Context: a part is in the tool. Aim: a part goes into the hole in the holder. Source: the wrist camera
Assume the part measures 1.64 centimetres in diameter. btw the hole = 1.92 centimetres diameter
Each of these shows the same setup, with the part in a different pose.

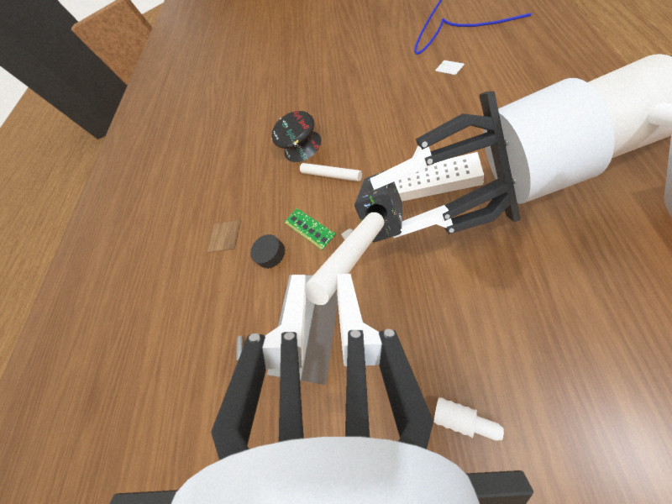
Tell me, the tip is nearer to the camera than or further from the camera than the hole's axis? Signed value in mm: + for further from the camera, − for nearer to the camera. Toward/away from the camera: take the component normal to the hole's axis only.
0
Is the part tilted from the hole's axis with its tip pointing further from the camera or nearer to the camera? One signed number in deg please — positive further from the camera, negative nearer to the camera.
-2
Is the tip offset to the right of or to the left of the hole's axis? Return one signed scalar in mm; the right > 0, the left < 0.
0
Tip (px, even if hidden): (375, 220)

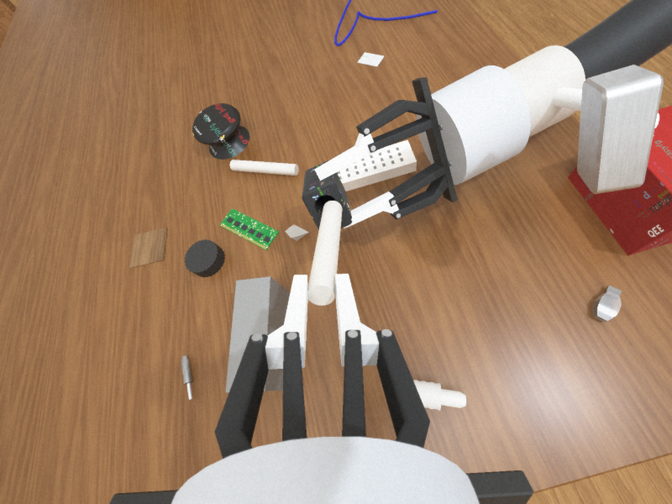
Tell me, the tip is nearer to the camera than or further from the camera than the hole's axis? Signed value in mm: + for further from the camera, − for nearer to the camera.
3
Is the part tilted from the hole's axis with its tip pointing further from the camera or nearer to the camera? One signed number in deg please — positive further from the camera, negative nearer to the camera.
-4
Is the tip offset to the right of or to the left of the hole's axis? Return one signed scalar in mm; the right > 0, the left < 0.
6
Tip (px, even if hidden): (332, 208)

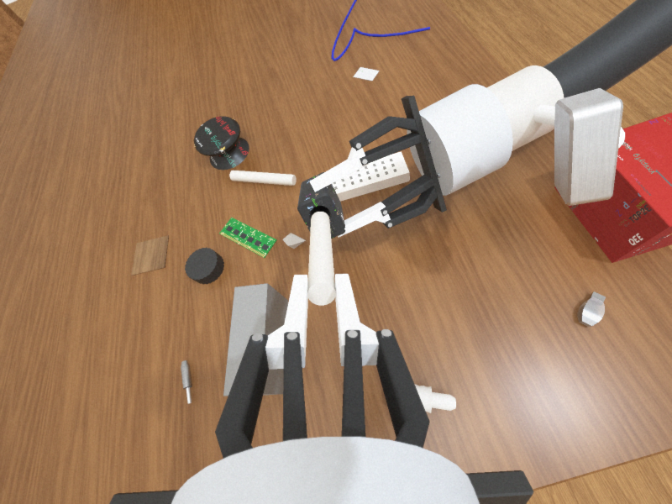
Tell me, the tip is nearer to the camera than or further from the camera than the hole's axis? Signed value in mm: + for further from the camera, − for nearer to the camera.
0
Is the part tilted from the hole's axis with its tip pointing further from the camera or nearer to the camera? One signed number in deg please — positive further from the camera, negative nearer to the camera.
0
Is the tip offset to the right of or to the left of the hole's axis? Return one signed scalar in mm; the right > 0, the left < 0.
0
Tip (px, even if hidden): (320, 219)
